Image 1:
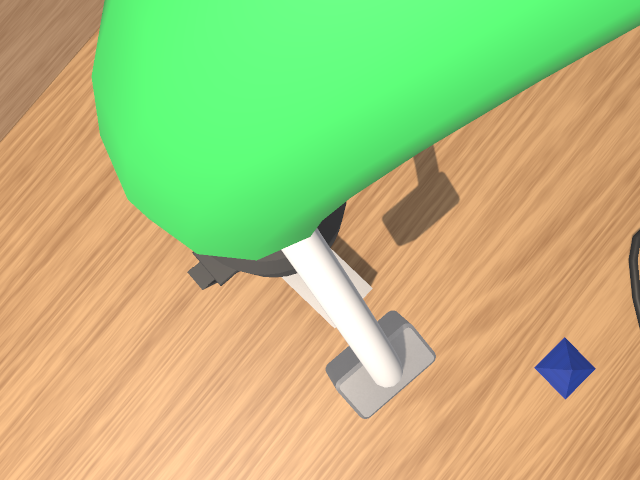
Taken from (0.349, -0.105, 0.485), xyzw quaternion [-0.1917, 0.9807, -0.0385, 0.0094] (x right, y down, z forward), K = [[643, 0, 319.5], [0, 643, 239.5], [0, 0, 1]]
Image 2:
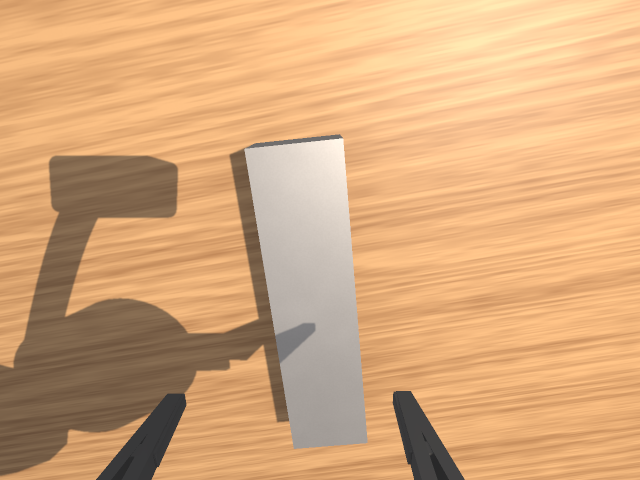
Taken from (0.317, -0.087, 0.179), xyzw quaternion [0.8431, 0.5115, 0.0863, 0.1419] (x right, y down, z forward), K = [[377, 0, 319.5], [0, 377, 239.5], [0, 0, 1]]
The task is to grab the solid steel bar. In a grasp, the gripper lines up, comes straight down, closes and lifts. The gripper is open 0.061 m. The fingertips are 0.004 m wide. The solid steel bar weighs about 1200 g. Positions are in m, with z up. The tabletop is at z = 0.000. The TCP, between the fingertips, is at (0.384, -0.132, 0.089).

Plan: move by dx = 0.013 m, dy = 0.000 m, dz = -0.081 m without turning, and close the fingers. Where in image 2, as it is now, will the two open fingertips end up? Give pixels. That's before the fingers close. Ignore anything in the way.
(254, 301) and (374, 299)

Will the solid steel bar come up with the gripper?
Yes
